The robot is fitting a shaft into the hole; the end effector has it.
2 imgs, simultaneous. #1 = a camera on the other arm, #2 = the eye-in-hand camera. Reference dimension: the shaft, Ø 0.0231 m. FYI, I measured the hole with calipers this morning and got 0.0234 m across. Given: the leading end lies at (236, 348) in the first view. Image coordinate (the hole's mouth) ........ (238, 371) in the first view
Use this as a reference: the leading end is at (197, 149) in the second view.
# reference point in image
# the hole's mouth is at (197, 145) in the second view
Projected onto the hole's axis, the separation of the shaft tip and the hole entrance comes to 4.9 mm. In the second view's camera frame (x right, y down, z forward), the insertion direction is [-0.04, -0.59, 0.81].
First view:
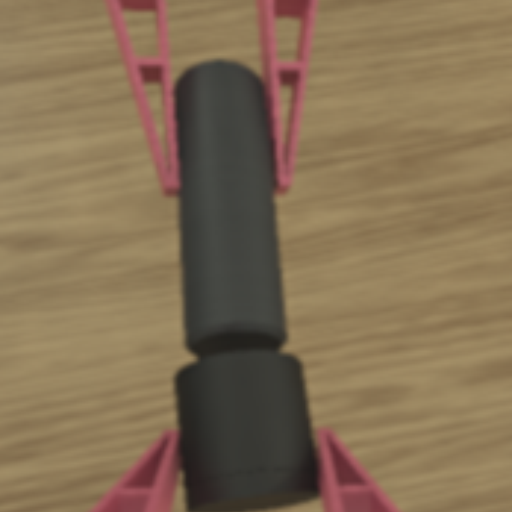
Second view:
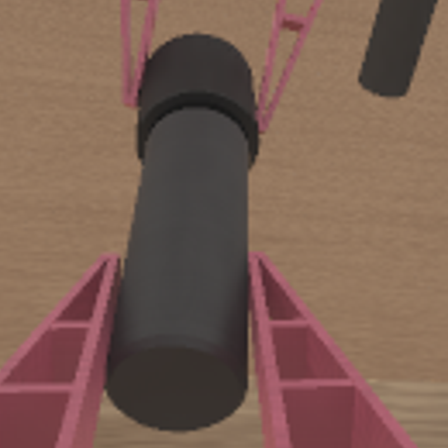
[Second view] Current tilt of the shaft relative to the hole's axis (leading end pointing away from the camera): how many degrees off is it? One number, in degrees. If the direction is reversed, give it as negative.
-1
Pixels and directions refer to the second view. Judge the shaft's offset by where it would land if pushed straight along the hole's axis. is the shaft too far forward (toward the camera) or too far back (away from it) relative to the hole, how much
too far forward, 1.9 mm
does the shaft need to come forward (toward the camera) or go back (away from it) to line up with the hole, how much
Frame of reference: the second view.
back, 1.9 mm
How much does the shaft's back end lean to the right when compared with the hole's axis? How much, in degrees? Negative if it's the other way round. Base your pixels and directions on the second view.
-3
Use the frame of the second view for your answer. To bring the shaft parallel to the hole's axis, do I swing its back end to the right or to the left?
Right
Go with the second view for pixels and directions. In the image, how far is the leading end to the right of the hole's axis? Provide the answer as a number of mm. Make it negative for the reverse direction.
0.0
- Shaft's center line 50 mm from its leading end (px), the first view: (223, 155)
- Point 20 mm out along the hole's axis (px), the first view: (228, 289)
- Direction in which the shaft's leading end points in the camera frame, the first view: [0.09, 0.95, -0.30]
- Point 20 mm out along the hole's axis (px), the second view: (197, 195)
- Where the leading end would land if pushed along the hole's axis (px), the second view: (197, 138)
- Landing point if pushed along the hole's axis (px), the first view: (239, 369)
